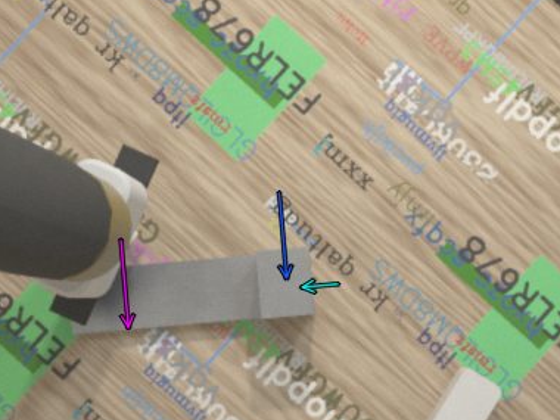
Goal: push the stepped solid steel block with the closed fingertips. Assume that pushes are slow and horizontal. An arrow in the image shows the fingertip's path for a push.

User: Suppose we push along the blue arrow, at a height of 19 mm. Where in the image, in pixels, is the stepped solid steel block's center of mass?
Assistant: (231, 288)

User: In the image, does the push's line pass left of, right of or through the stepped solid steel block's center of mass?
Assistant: Right of it

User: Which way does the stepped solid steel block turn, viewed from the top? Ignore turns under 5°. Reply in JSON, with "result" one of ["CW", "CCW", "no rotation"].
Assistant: {"result": "CW"}
